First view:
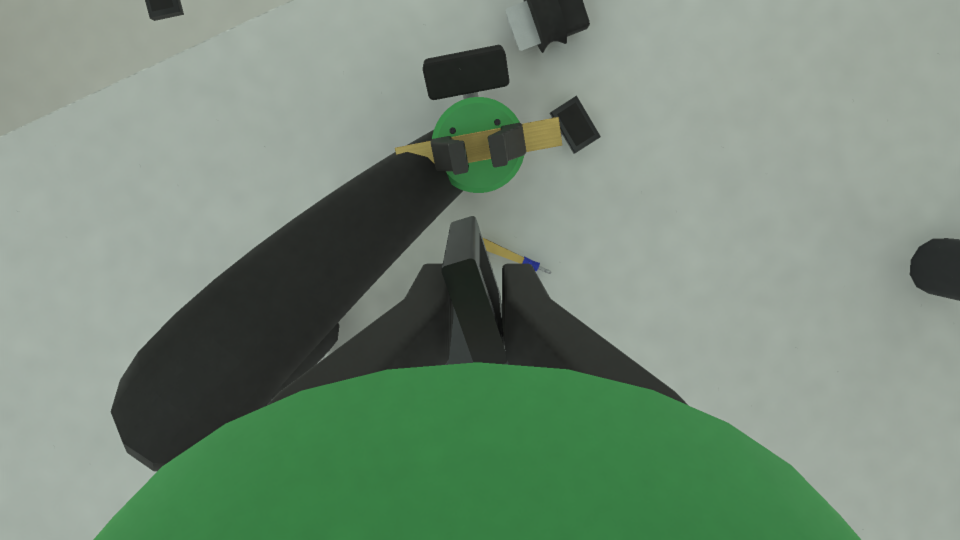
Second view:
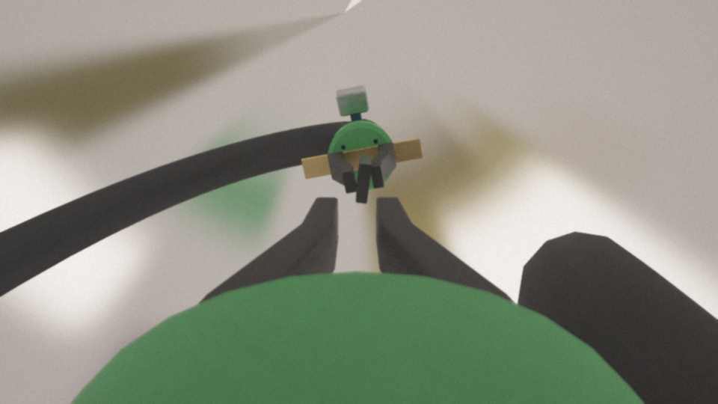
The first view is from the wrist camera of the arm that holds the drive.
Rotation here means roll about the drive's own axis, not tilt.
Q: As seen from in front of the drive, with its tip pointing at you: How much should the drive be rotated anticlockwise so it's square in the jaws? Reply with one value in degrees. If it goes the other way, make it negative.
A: 17

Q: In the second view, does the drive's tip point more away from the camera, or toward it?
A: Toward

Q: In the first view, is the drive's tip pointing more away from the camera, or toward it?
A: Away

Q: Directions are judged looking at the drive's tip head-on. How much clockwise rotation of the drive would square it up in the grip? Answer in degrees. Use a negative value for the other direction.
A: -17
